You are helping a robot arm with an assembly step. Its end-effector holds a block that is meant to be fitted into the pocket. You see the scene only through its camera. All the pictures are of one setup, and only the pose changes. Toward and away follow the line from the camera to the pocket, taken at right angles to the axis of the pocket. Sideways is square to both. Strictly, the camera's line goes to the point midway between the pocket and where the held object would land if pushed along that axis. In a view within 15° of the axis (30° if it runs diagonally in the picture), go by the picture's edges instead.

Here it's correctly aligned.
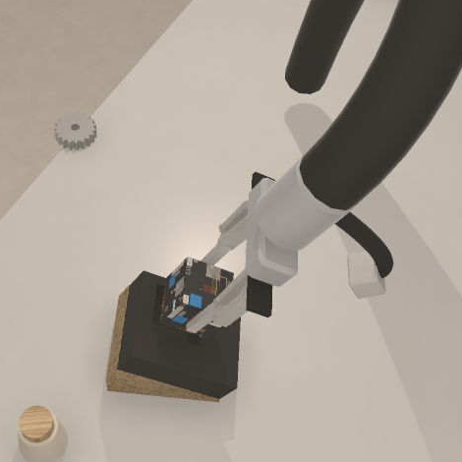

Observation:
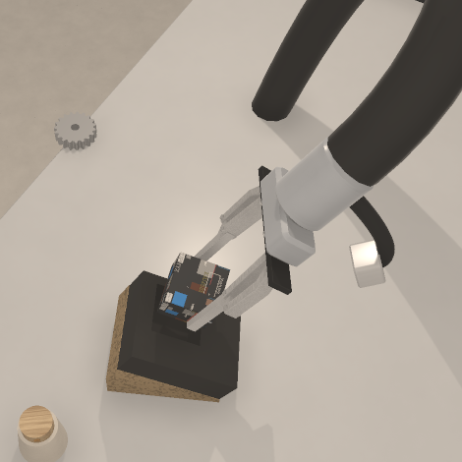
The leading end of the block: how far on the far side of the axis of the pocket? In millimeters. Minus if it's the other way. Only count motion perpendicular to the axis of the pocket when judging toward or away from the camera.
12.3
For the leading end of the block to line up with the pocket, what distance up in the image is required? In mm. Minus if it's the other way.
-6.1
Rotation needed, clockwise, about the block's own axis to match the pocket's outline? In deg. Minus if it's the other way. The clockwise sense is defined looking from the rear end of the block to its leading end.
-7
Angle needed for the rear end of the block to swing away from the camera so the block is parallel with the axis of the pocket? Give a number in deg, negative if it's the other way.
21
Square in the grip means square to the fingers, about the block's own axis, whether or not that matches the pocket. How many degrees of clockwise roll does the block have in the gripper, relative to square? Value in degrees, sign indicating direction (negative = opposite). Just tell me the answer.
12
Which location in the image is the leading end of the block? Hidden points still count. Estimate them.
[187, 297]

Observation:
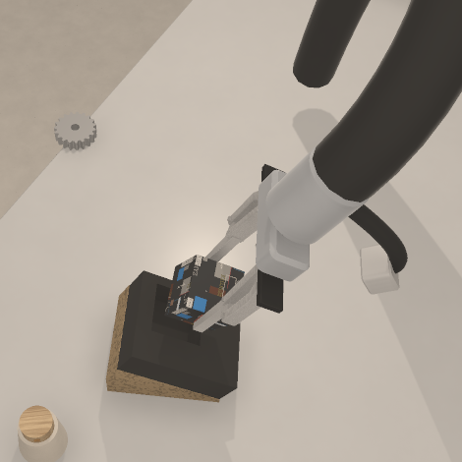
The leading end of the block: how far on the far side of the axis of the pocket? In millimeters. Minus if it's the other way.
1.4
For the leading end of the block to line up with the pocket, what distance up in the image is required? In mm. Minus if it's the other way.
-2.0
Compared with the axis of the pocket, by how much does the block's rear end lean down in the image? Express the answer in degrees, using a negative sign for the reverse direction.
8
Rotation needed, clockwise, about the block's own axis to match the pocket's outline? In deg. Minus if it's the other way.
0
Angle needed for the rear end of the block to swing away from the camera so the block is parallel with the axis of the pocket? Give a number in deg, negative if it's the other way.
12
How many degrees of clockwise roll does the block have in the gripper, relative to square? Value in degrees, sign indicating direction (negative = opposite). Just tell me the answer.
0
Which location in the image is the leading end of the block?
[192, 298]

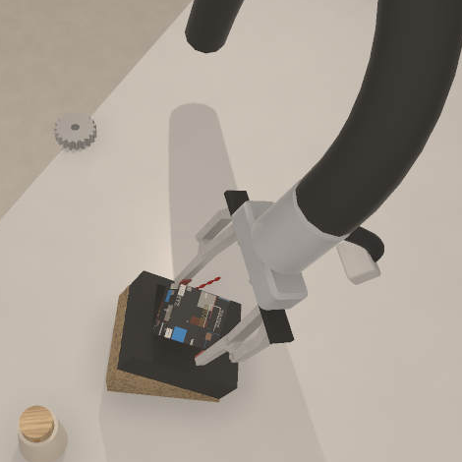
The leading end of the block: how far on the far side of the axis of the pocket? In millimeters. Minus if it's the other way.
-6.5
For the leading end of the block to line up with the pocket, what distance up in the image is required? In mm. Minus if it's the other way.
3.9
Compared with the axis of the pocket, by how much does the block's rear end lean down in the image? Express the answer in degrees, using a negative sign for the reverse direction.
12
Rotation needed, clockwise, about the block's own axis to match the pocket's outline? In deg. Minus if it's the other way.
-1
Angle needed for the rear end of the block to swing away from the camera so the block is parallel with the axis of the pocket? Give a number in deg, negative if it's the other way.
27
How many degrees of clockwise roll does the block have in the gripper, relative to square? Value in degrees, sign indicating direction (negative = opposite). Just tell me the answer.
26
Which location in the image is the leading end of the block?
[183, 315]

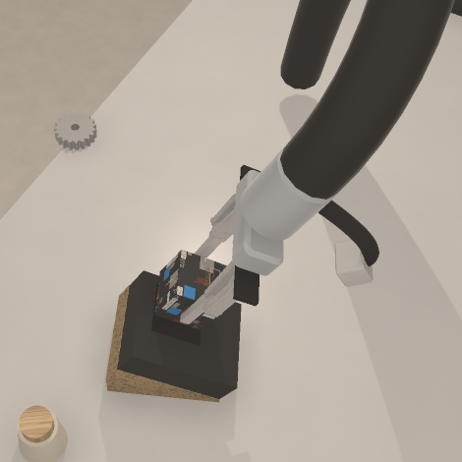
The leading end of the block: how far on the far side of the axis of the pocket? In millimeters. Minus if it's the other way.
9.3
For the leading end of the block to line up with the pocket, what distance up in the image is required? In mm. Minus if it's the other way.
-9.0
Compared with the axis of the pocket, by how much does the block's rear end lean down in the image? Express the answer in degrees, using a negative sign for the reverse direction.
0
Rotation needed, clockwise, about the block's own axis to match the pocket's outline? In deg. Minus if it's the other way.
0
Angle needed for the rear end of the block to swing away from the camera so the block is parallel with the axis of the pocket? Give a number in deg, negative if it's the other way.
0
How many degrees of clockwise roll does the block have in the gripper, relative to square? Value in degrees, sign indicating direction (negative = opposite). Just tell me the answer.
0
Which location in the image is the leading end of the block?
[179, 300]

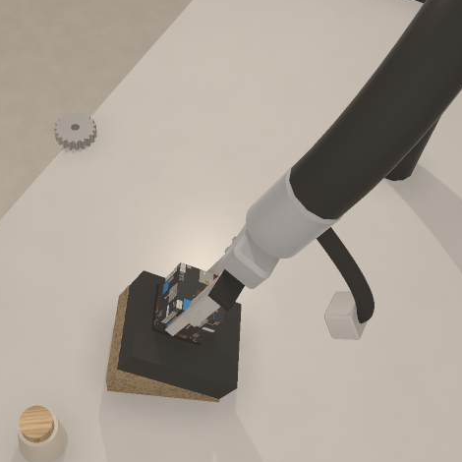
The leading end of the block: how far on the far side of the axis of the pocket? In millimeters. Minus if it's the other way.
-0.1
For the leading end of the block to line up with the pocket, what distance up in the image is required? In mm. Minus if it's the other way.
-0.1
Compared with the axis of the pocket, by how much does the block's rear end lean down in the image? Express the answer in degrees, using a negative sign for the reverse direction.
0
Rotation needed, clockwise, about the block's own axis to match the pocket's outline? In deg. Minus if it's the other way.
0
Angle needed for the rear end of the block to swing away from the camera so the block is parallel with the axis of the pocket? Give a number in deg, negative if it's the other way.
-1
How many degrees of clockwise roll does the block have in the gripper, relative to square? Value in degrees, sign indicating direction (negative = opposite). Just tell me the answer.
-24
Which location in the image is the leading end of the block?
[178, 313]

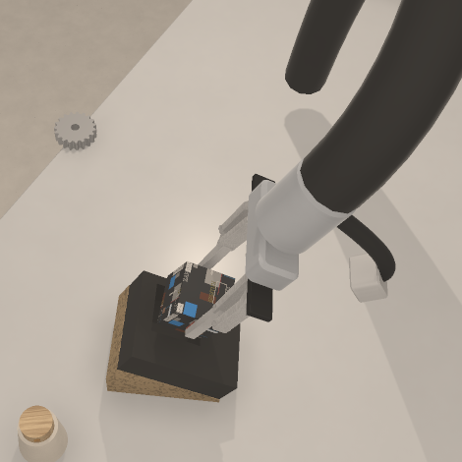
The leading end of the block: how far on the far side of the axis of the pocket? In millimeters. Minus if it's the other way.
-3.1
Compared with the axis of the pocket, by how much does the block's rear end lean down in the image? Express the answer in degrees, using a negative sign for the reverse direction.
4
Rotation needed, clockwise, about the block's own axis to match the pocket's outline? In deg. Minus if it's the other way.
-2
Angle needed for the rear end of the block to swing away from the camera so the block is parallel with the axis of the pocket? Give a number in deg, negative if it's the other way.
11
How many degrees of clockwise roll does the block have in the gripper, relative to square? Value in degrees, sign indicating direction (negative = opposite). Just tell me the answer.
2
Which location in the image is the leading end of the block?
[185, 307]

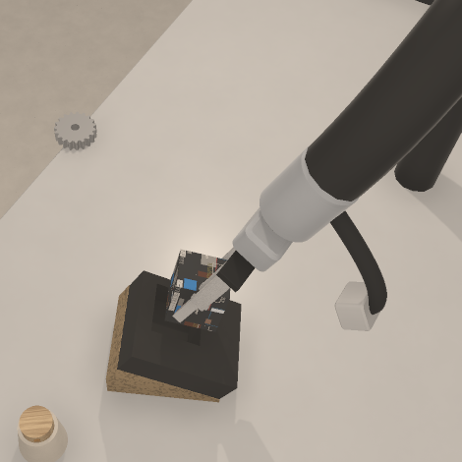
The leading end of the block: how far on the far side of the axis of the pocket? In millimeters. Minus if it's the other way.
2.5
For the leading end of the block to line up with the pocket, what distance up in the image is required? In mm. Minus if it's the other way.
3.3
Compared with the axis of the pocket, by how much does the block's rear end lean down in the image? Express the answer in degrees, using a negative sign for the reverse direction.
-19
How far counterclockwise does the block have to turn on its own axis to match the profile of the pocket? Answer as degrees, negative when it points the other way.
4
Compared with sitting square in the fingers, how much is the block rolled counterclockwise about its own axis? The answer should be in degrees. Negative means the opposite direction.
25
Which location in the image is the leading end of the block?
[191, 307]
